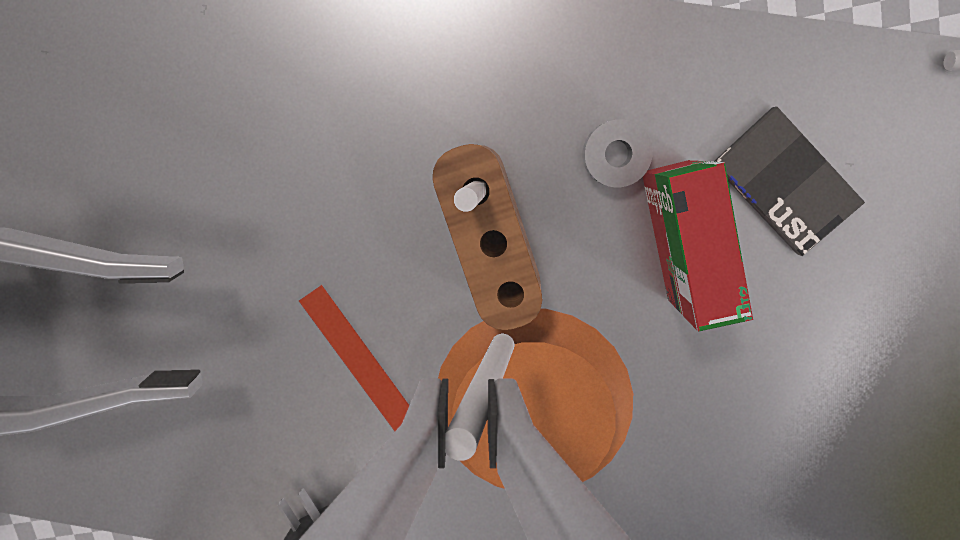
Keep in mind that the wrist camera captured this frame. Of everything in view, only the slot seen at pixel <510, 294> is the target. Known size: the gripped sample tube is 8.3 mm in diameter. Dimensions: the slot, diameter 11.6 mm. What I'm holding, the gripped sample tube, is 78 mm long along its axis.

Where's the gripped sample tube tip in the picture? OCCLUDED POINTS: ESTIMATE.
(503, 343)

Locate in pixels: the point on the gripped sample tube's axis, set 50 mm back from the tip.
(479, 398)

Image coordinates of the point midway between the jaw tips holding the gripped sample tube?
(468, 403)

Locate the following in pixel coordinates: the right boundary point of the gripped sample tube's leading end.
(513, 344)

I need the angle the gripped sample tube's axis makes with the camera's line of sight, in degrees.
19 deg

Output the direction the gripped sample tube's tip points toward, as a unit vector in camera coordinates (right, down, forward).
[0.17, -0.19, 0.97]

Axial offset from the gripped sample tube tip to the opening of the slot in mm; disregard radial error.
Unclear from nearly end-on: roughly 35 to 61 mm. A side view would settle it.

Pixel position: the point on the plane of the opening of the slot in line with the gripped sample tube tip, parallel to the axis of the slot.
(506, 312)

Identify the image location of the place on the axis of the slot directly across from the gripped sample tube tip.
(507, 322)

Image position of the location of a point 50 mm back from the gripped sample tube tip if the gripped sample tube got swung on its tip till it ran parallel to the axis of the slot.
(496, 400)

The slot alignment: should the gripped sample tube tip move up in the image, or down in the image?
up

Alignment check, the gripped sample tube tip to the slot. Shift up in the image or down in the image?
up

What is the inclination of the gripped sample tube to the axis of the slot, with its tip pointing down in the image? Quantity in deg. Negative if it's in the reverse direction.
0

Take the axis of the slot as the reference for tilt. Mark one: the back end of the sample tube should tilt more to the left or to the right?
right

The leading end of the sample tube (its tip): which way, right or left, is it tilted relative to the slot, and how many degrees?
Right, 6°
